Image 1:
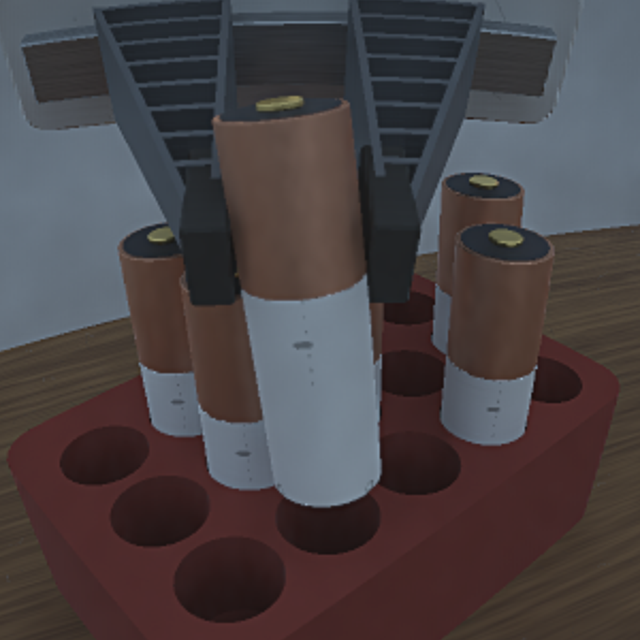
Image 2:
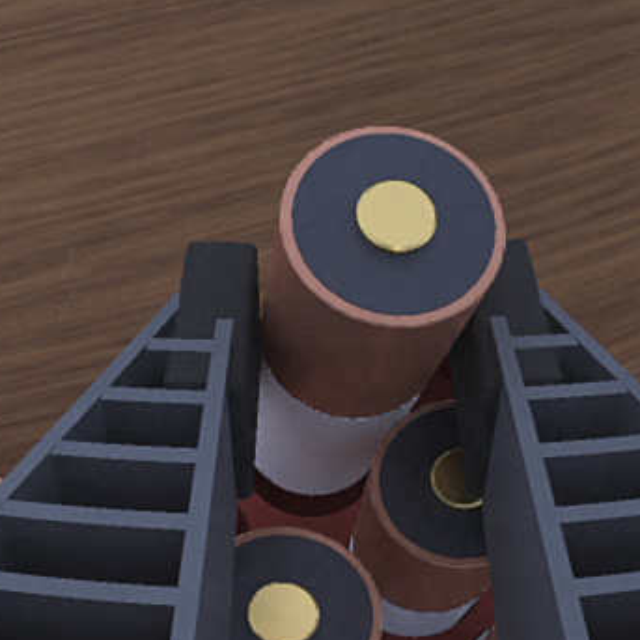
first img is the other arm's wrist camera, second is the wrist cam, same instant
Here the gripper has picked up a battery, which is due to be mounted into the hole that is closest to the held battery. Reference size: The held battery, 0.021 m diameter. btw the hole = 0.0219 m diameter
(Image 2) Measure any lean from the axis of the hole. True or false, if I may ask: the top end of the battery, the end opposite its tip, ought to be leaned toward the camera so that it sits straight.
False
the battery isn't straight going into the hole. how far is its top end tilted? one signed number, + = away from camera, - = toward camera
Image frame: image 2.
-5°
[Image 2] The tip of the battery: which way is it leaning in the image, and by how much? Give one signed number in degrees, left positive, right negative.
5°
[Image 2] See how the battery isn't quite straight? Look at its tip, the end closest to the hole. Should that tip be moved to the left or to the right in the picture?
Right
